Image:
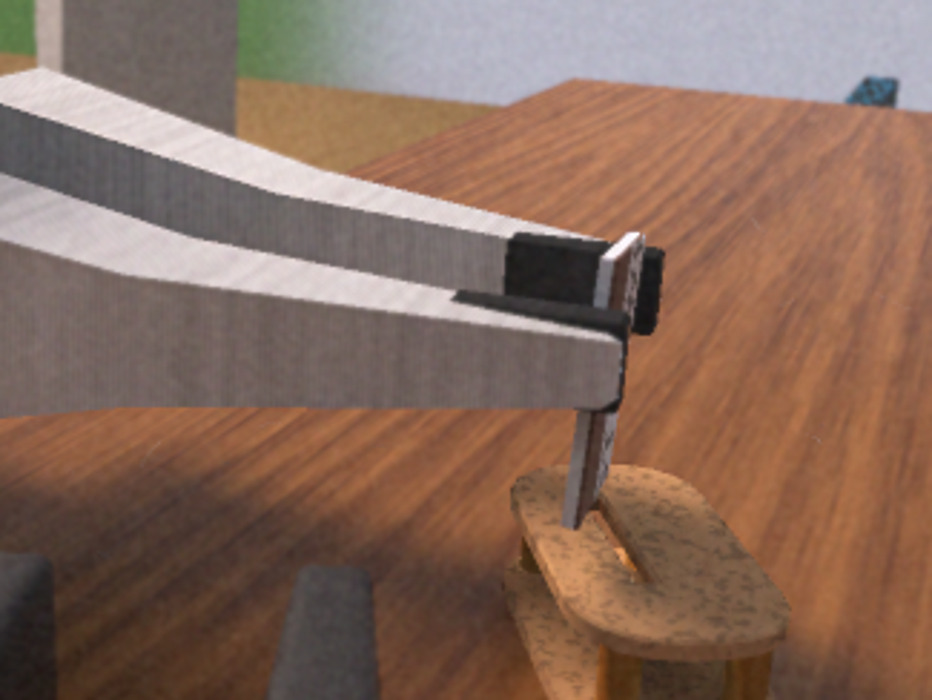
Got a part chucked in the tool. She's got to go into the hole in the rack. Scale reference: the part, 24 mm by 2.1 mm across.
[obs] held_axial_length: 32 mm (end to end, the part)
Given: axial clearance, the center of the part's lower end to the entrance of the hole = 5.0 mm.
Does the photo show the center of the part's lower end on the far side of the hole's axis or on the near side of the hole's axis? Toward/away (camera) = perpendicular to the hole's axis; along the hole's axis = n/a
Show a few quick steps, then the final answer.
Lower end at (585, 499), hole at (617, 535)
Gap along the axis ≈ 5.0 mm
Pushed straight in, it lands at (582, 536)
Its miss has a component of 5.9 px to the near side
Scale that way ≈ 3.47 px/mm
Offset = 5.9 / 3.47 = 1.7 mm
=> near side

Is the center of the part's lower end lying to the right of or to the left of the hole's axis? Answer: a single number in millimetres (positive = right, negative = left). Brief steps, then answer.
Lower end at (585, 499), hole at (617, 535)
Gap along the axis ≈ 5.0 mm
Pushed straight in, it lands at (582, 536)
Its miss has a component of 35.0 px left
Scale that way ≈ 8.2 px/mm
Offset = 35.0 / 8.2 = 4.3 mm
=> -4.3

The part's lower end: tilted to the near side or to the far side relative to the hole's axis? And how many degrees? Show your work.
If it were straight, the part would be seen about 66° from end-on
It's seen about 72° from end-on
Its top leans 72 - 66 = 6° to the far side, so its lower end points to the near side
=> near side, 6°

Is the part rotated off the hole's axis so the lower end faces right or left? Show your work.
Lower end at (585, 499)
30 mm back along its center line: (622, 260)
If it were straight, that would be at (606, 264)
The difference has a component of 14.6 px right
At about 8.6 px/mm, that's 14.6 / 8.6 = 1.7 mm
Its top leans asin(1.7 / 30) = 3° that way, so its lower end points left
=> left

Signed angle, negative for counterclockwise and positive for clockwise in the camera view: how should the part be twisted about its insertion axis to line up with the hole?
-25°
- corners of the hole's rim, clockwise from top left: (582, 494), (600, 494), (657, 581), (637, 582)
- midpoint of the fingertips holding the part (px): (642, 325)
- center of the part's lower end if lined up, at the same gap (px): (621, 498)
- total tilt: 6°
